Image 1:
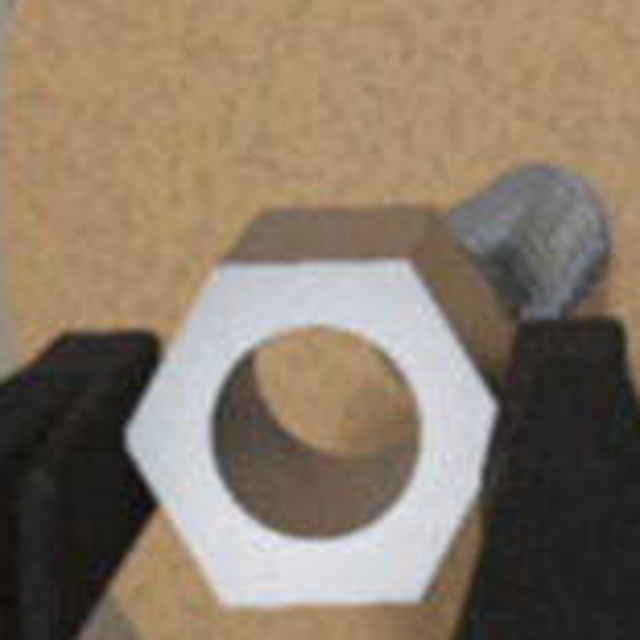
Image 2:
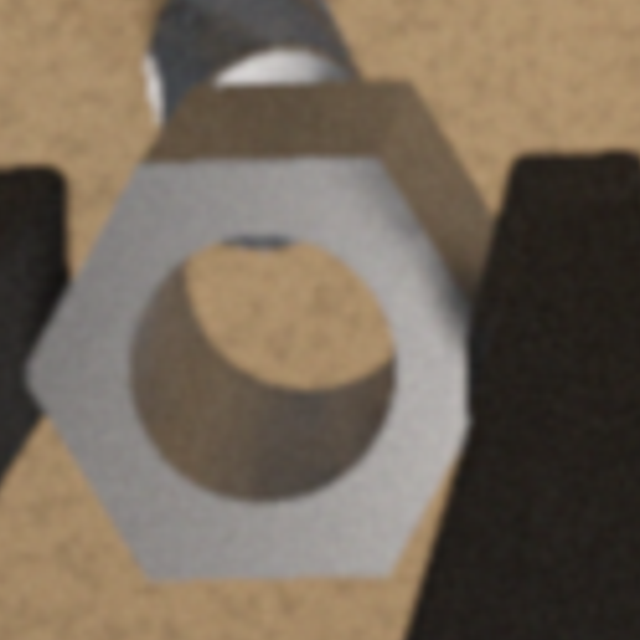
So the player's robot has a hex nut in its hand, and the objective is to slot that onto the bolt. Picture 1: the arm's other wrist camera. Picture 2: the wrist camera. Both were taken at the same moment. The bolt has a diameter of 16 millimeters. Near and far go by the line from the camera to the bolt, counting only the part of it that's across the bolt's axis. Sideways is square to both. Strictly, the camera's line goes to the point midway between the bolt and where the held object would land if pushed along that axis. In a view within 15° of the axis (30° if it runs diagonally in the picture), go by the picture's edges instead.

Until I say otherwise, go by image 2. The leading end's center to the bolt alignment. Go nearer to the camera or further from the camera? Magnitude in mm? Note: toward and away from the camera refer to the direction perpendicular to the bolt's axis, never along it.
Nearer, 2.5 mm
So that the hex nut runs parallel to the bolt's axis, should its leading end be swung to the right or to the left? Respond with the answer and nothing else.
Left
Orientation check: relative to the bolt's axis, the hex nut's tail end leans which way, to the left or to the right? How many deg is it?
Left, 19°
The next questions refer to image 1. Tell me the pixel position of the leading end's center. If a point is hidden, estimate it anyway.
x=352, y=356
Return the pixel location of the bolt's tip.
x=434, y=322
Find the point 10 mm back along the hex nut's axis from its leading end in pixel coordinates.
x=326, y=411
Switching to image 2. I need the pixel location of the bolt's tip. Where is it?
x=278, y=150
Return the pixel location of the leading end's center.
x=308, y=266
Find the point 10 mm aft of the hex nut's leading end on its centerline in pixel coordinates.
x=275, y=339
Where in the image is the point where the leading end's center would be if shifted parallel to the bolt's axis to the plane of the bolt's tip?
x=279, y=184
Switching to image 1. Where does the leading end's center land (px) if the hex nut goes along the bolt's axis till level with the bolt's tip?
x=433, y=294
